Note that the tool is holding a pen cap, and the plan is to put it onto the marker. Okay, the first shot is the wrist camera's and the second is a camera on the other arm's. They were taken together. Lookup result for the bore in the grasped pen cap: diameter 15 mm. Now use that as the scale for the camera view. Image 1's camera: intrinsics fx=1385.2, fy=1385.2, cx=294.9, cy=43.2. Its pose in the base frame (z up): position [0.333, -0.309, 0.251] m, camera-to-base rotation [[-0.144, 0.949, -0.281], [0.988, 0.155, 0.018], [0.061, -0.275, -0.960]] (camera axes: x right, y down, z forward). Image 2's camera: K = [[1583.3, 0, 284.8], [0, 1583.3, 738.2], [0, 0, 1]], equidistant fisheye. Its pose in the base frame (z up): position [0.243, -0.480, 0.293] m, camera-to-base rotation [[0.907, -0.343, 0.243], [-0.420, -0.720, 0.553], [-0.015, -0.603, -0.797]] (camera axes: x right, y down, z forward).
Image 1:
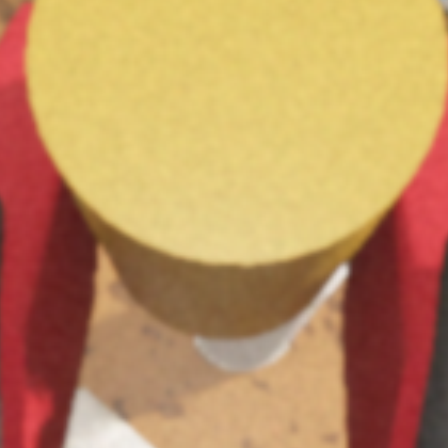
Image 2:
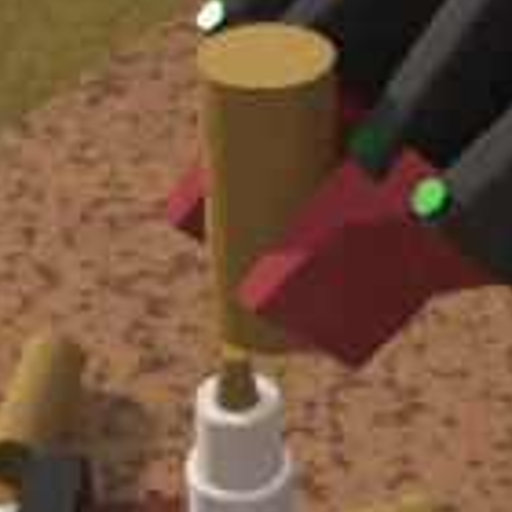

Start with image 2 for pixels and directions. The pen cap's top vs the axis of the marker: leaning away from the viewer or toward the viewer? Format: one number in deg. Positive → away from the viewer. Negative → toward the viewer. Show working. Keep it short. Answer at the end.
If it were straight, the pen cap would be seen about 52° from end-on
It's seen about 52° from end-on
Its top leans 52 - 52 = 0°
So: 0
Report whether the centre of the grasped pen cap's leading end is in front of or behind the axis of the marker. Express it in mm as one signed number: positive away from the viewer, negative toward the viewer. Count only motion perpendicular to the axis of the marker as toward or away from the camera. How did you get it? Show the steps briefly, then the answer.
Bottom at (272, 318), marker at (234, 352)
Gap along the axis ≈ 7.4 mm
Pushed straight on, it lands at (273, 357)
Its miss has a component of 6.7 px toward the viewer
Scale that way ≈ 4.15 px/mm
Offset = 6.7 / 4.15 = 1.6 mm
So: -1.6
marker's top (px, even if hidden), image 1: (281, 179)
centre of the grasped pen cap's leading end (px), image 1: (226, 216)
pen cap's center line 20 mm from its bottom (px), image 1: (230, 163)
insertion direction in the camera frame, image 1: [-0.06, 0.28, 0.96]
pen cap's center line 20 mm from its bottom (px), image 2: (269, 206)
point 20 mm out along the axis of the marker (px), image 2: (229, 244)
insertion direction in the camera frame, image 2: [0.01, 0.60, 0.80]
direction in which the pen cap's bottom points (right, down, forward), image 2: [0.02, 0.60, 0.80]
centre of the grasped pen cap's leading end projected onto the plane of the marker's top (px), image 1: (225, 231)
